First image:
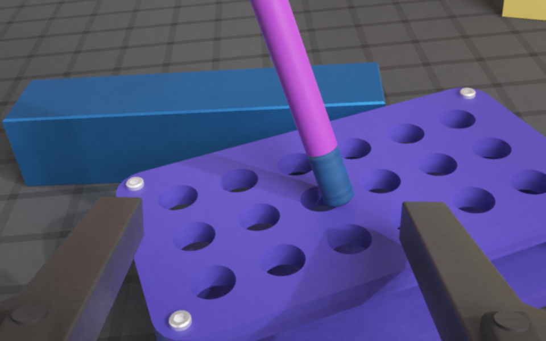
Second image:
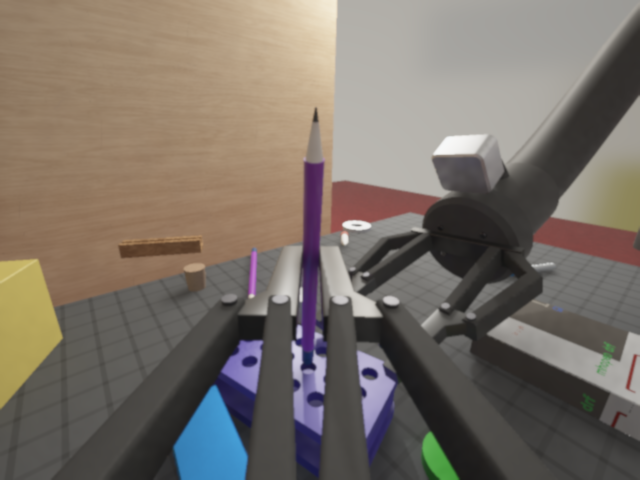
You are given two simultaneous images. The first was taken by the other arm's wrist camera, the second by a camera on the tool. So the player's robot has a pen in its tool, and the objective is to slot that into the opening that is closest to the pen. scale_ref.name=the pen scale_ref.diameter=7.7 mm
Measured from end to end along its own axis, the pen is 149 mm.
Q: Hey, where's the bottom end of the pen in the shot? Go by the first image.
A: (340, 200)

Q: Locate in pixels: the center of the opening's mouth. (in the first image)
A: (320, 198)

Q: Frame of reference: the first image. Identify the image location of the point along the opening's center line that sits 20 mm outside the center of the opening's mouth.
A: (317, 130)

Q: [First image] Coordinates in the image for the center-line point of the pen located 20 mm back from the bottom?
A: (314, 129)

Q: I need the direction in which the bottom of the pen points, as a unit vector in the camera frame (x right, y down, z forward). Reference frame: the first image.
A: [0.33, 0.84, 0.42]

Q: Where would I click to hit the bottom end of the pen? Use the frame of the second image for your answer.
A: (307, 359)

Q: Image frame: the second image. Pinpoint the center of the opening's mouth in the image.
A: (308, 367)

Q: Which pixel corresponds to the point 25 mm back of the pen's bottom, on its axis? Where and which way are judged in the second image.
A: (308, 335)

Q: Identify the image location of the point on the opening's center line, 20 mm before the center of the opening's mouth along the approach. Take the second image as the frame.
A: (308, 339)

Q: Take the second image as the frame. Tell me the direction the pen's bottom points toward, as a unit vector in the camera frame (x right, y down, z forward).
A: [-0.03, 0.80, 0.59]

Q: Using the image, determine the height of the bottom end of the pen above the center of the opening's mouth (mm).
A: 1.0

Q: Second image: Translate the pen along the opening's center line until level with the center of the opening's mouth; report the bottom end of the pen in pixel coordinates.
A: (307, 361)

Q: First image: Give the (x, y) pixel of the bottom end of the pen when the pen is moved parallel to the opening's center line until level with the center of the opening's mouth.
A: (340, 203)

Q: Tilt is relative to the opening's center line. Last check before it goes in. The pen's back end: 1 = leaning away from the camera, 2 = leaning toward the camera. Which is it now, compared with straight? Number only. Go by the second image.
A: 2

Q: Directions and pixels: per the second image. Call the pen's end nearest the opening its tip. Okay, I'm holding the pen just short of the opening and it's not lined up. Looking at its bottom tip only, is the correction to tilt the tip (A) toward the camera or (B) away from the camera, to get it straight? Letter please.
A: A

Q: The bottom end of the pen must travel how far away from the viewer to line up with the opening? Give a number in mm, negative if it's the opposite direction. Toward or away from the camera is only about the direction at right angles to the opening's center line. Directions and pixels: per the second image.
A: -5.2

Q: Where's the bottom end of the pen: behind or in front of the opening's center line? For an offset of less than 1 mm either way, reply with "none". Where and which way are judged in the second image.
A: behind

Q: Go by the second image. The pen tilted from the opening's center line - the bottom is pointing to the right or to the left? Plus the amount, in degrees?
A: 1° left

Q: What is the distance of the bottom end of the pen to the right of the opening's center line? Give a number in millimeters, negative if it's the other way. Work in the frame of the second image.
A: -0.6
